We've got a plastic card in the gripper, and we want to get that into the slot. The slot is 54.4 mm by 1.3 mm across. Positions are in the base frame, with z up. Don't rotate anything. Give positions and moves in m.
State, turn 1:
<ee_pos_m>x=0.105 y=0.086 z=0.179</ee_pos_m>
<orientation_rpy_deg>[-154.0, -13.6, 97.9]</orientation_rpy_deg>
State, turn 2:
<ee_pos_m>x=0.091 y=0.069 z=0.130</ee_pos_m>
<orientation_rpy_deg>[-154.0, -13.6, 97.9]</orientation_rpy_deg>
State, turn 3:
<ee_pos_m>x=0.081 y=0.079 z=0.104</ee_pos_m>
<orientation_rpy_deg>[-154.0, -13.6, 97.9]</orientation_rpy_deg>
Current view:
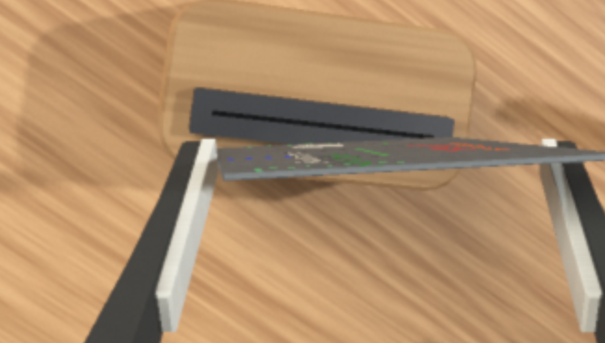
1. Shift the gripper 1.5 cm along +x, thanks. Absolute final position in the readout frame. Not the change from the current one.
x=0.096 y=0.079 z=0.104
